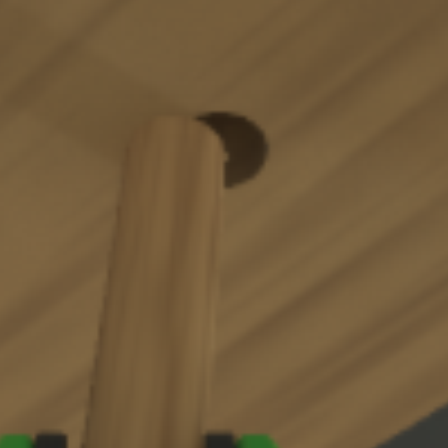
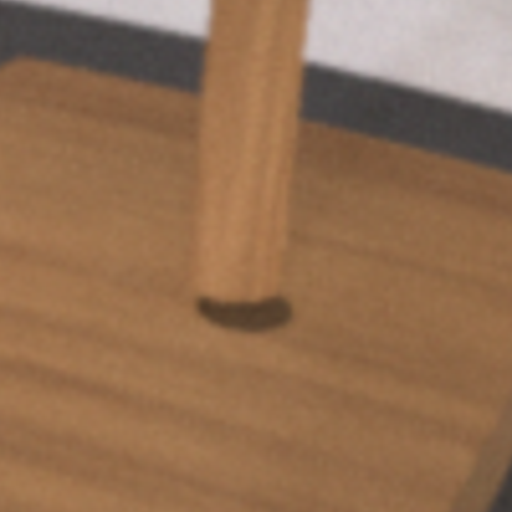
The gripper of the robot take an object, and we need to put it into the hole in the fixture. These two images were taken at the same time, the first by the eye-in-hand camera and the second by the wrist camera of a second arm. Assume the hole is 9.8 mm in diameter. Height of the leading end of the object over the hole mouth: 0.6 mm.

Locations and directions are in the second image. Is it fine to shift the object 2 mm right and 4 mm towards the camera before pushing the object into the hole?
Not yet. Tilt the object's rear end 5 degrees towards the camera, pivoting on its tip. Then make that move, and guide it straight in.
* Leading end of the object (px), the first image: (175, 155)
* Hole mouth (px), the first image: (217, 151)
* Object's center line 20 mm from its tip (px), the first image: (160, 301)
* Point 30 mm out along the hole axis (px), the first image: (234, 393)
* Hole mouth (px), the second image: (244, 308)
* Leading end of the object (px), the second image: (231, 284)
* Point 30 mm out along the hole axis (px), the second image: (275, 28)
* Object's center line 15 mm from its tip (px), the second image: (245, 146)
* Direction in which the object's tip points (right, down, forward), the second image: [-0.07, 0.81, 0.58]
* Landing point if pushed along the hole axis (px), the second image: (231, 289)
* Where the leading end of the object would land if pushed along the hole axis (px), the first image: (175, 151)
